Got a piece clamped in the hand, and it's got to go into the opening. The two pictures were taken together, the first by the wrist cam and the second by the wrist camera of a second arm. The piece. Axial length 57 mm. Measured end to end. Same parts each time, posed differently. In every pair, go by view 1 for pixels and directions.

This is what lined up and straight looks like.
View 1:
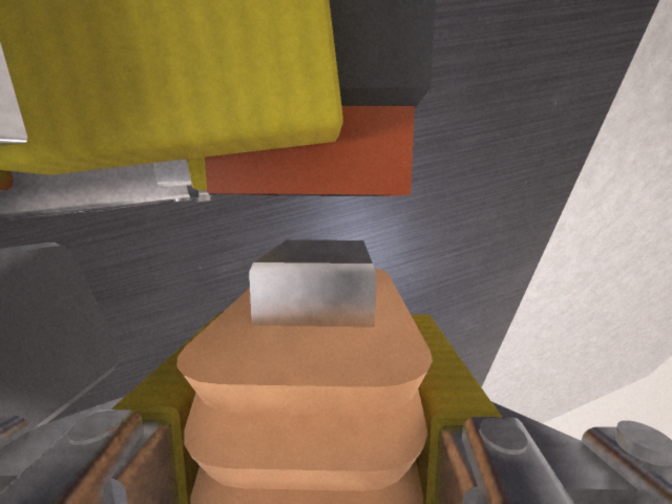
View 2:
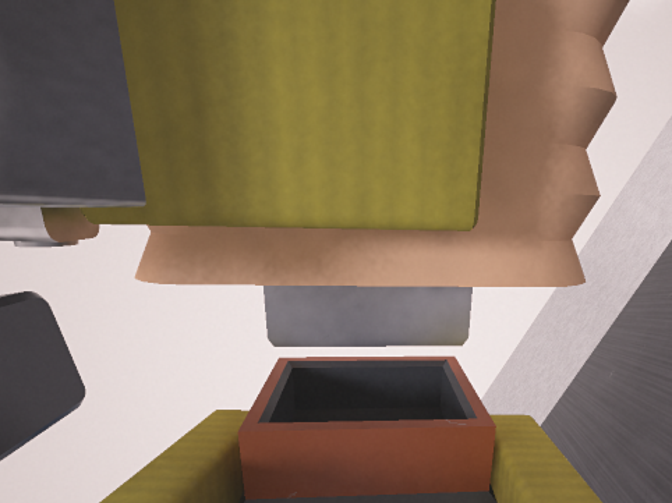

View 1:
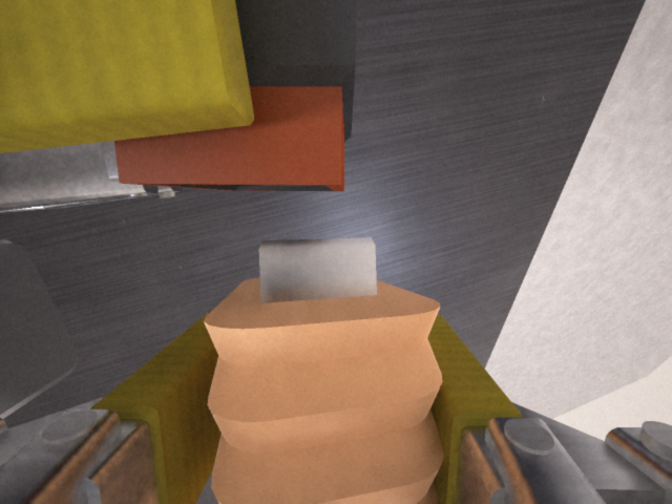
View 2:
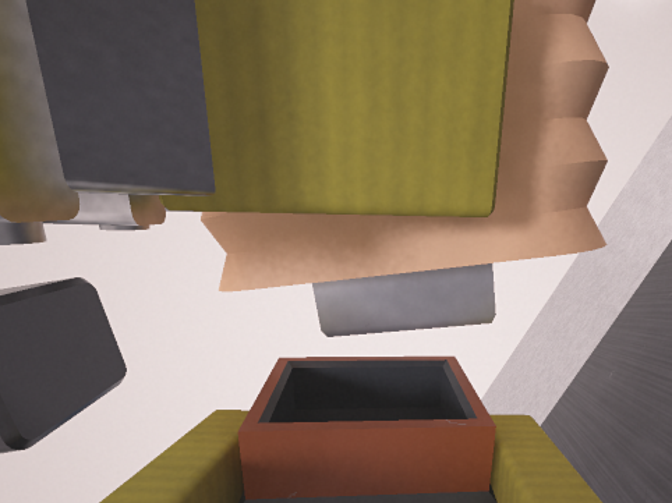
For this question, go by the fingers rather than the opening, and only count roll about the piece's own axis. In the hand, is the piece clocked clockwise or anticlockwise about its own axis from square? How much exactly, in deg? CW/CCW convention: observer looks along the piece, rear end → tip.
Clockwise, 13°

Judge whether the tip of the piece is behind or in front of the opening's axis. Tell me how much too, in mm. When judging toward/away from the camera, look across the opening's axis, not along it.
Behind, 6.5 mm

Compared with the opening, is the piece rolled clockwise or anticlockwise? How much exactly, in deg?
Clockwise, 13°

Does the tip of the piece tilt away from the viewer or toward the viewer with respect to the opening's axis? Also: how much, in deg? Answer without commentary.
Away, 9°

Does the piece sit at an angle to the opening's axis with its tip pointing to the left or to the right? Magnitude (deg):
Left, 1°
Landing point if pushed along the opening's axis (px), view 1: [310, 190]

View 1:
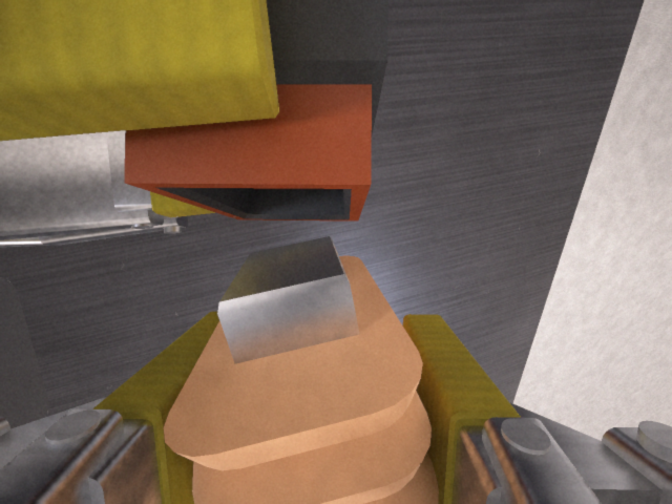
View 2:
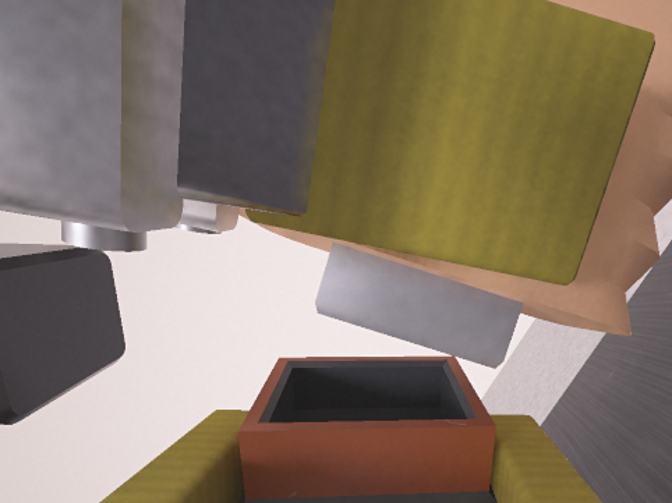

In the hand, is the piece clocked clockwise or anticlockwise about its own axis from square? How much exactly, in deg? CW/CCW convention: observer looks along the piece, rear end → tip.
Clockwise, 8°

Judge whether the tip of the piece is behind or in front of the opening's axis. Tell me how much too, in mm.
Behind, 5.7 mm

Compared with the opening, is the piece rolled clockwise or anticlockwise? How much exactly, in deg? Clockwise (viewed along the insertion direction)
Clockwise, 6°

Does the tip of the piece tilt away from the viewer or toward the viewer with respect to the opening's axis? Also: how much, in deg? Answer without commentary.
Toward, 15°

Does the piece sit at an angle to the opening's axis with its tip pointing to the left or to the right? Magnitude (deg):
Left, 14°
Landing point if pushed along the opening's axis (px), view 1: [288, 213]

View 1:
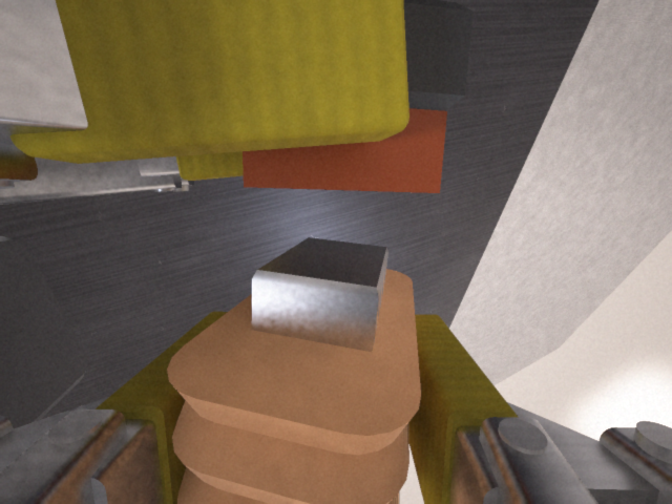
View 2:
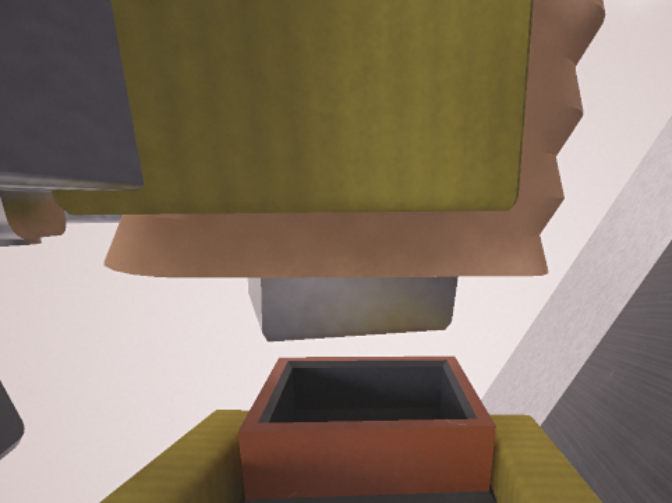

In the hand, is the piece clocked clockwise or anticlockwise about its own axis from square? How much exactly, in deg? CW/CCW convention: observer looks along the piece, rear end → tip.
Anticlockwise, 10°

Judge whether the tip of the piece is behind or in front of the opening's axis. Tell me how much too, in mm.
In front, 3.7 mm

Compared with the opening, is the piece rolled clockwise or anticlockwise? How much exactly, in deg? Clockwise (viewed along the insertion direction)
Anticlockwise, 20°

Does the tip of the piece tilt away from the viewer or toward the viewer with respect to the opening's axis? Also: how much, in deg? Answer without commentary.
Toward, 3°

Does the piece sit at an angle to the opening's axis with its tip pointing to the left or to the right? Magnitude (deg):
Right, 3°
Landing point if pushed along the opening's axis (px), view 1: [336, 190]
